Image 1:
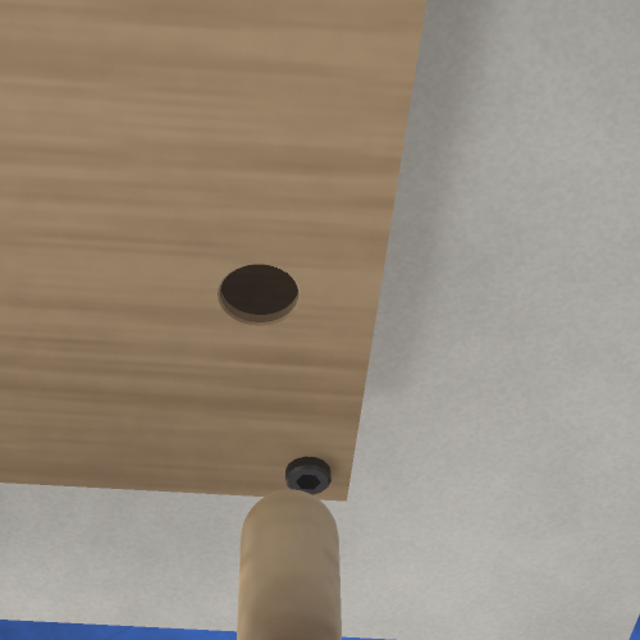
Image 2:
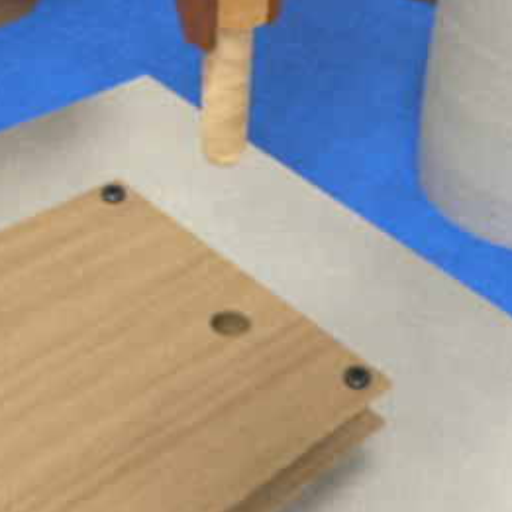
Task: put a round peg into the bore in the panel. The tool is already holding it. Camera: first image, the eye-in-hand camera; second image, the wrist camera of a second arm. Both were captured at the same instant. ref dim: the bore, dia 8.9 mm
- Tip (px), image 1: (289, 501)
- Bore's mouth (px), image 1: (259, 295)
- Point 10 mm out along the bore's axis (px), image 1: (257, 358)
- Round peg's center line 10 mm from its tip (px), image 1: (289, 594)
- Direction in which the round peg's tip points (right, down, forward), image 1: [0.02, -0.65, 0.76]
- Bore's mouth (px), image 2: (230, 321)
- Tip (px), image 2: (223, 163)
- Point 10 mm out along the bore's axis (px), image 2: (232, 286)
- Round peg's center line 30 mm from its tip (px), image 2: (228, 18)
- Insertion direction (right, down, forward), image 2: [-0.13, 0.69, 0.71]
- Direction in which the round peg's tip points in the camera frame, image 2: [-0.13, 0.69, 0.71]
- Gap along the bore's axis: 0.0353 m
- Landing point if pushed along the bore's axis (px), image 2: (218, 297)
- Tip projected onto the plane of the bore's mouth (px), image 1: (291, 247)

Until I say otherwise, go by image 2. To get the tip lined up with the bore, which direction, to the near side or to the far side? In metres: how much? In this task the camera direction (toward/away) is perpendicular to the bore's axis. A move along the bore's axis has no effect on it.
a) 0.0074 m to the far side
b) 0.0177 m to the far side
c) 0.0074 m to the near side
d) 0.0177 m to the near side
c

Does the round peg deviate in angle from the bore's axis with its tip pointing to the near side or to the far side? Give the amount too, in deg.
0°
